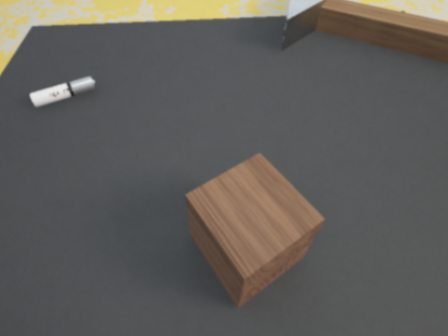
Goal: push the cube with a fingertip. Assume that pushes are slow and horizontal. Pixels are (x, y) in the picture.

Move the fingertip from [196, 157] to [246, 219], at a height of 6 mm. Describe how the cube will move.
It slides, and turns clockwise by about 20° (seen from above).
